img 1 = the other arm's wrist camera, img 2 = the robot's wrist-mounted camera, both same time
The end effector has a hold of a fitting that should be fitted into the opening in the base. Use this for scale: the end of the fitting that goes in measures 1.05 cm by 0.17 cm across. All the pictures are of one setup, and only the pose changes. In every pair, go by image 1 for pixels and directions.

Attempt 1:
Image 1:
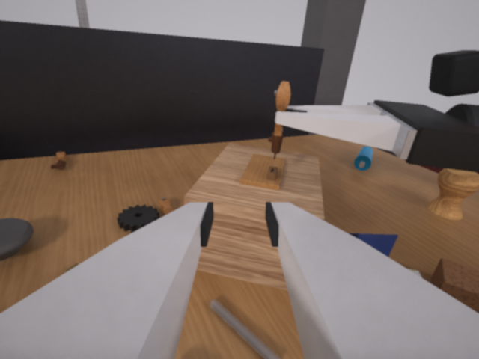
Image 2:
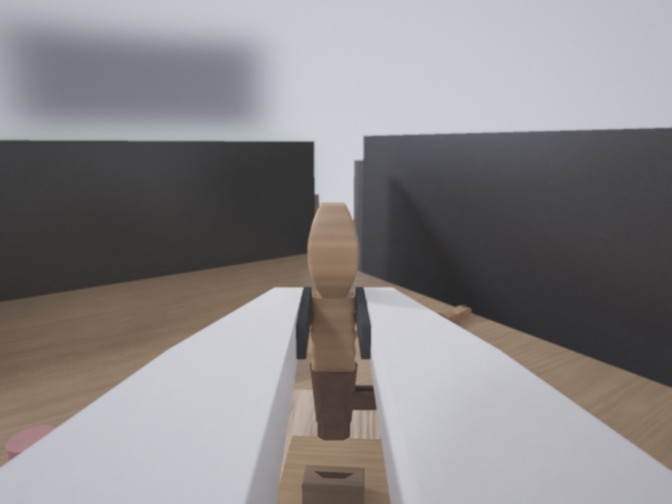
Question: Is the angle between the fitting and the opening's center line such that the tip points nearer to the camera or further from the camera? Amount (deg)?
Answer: 0°

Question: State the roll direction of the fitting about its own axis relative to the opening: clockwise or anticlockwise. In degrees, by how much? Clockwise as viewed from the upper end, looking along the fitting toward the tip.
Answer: anticlockwise, 4°
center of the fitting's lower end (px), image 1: (274, 157)
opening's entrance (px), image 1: (272, 169)
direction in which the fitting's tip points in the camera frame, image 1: [-0.07, 0.89, 0.44]

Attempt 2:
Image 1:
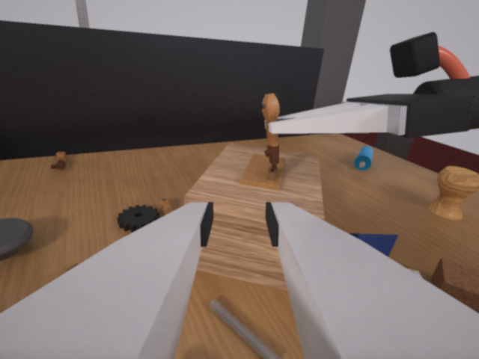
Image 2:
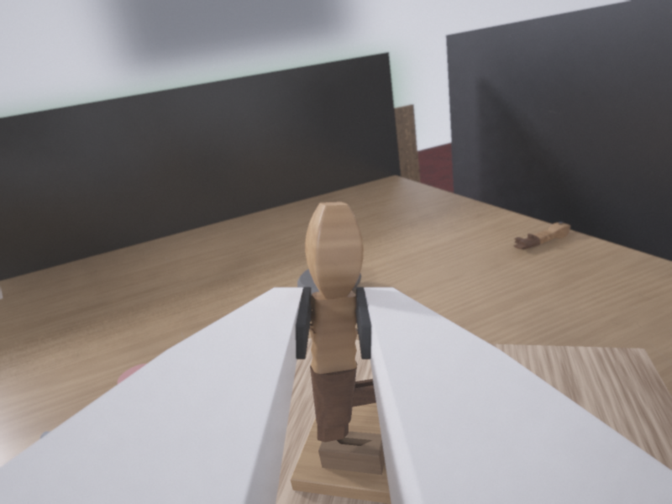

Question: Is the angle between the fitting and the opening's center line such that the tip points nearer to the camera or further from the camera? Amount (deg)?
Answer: nearer, 7°

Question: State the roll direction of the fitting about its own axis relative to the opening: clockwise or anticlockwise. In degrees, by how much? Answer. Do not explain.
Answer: anticlockwise, 33°
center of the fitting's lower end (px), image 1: (274, 169)
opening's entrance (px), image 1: (272, 169)
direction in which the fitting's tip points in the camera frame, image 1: [0.10, 0.95, 0.30]

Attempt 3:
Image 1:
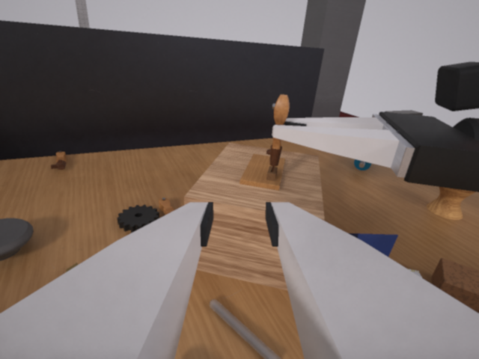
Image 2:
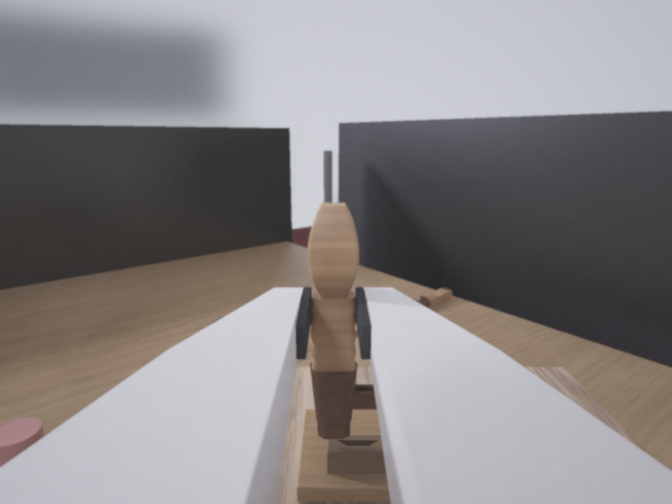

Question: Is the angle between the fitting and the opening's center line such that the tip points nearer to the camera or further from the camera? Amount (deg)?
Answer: 0°

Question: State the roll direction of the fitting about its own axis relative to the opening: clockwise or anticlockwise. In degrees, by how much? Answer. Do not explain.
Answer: 0°
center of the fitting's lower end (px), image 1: (273, 170)
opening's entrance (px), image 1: (272, 169)
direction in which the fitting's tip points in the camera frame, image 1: [-0.07, 0.89, 0.44]

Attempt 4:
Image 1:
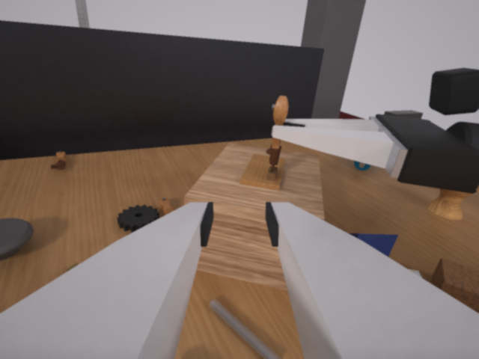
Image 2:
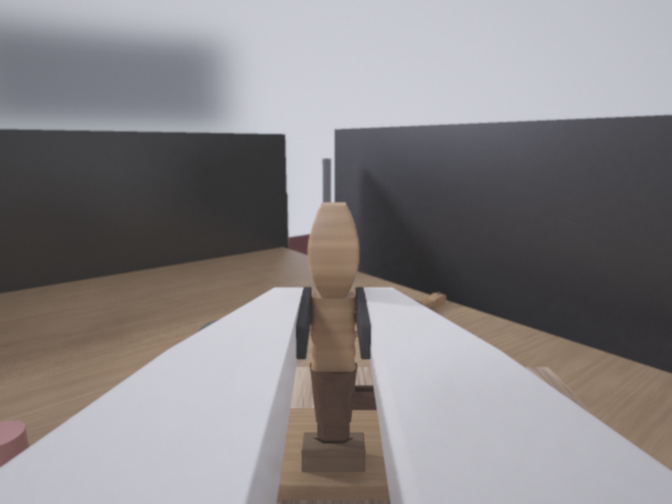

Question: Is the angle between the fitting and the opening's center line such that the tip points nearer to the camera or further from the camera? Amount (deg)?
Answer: 0°

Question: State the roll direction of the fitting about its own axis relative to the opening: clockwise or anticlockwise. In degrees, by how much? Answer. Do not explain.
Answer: 0°
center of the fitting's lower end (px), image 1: (272, 169)
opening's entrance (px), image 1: (272, 169)
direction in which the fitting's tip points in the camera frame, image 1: [-0.07, 0.90, 0.44]

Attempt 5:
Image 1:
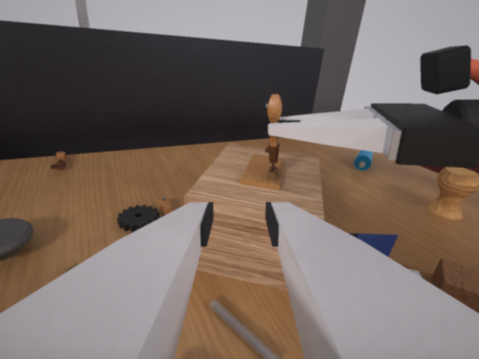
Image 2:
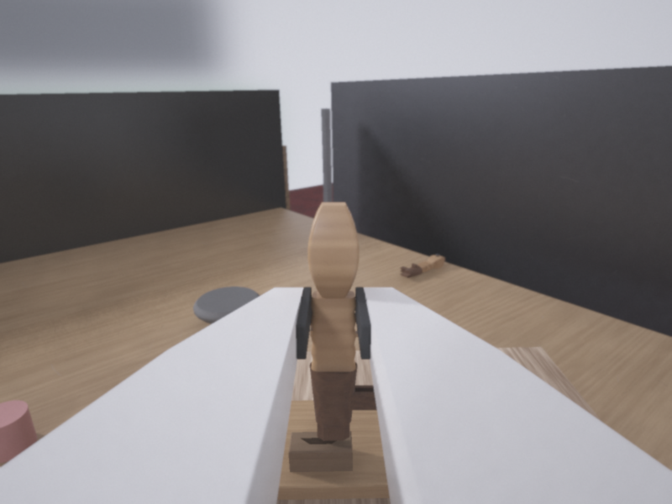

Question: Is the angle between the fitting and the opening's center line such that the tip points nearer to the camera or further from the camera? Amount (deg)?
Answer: nearer, 2°

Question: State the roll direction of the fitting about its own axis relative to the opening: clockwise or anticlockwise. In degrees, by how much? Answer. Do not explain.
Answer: 0°
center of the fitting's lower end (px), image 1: (273, 167)
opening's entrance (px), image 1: (272, 169)
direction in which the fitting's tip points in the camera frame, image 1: [0.03, 0.92, 0.40]
